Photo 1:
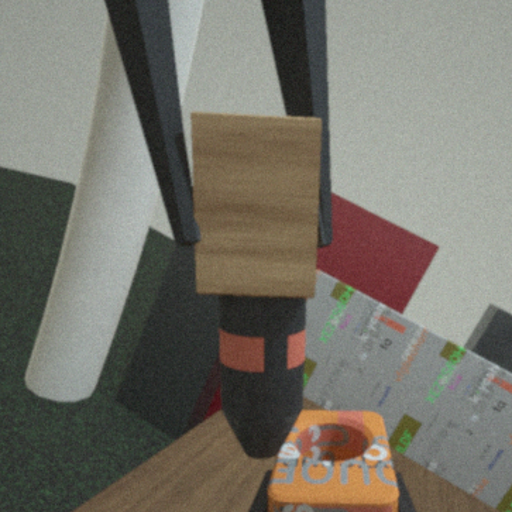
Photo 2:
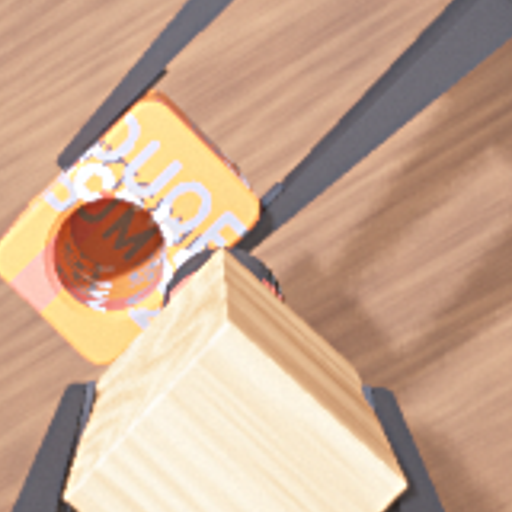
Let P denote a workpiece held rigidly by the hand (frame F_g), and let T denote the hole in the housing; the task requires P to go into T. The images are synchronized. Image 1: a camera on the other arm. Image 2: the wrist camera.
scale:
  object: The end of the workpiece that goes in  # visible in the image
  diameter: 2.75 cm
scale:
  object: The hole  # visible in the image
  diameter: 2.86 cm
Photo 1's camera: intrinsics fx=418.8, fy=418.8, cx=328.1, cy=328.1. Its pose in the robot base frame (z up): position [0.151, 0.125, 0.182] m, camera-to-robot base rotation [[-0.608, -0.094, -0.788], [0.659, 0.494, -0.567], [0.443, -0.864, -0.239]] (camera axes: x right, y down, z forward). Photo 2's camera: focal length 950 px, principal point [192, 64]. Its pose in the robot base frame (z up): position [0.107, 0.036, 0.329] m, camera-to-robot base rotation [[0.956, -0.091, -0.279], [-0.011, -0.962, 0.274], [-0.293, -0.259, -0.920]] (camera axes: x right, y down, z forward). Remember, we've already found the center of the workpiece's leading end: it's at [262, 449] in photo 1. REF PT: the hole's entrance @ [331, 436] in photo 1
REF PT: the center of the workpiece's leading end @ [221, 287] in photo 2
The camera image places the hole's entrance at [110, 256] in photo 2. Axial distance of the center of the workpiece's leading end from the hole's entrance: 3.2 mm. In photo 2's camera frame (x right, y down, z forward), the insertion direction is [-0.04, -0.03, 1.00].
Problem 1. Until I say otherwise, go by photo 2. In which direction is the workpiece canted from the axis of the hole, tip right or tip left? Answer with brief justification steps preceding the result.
Tip at [221, 287]
50 mm back along its center line: [226, 357]
If it were straight, that would be at [239, 358]
The difference has a component of 12.9 px left
At about 5.23 px/mm, that's 12.9 / 5.23 = 2.5 mm
Its tail end leans asin(2.5 / 50) = 3° that way, so its tip points right
Answer: Right
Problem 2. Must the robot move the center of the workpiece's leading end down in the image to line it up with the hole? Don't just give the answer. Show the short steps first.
Tip at [221, 287], hole at [110, 256]
Gap along the axis ≈ 3.2 mm
Pushed straight in, it lands at [220, 284]
Its miss has a component of 29.0 px down in the image
Scale that way ≈ 4.03 px/mm
Offset = 29.0 / 4.03 = 7.2 mm
Answer: No
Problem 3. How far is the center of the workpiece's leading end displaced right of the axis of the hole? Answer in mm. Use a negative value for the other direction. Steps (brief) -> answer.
Tip at [221, 287], hole at [110, 256]
Gap along the axis ≈ 3.2 mm
Pushed straight in, it lands at [220, 284]
Its miss has a component of 110.4 px right
Scale that way ≈ 4.06 px/mm
Offset = 110.4 / 4.06 = 27.2 mm
Answer: +27.2
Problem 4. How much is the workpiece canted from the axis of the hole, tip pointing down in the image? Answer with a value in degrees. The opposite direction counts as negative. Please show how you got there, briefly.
Tip at [221, 287]
50 mm back along its center line: [226, 357]
If it were straight, that would be at [239, 358]
The difference has a component of 0.8 px up in the image
At about 5.18 px/mm, that's 0.8 / 5.18 = 0.2 mm
Its tail end leans asin(0.2 / 50) = 0° that way
Answer: 0
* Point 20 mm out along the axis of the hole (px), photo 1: [332, 389]
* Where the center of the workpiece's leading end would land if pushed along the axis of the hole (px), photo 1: [262, 457]
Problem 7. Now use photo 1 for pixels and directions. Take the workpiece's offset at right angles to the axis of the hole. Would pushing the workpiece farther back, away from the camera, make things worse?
No
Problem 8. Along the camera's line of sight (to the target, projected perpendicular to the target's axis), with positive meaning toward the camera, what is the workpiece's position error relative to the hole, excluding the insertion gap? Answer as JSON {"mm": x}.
{"mm": 11.8}
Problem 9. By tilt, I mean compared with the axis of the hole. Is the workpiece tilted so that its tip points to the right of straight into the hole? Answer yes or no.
no
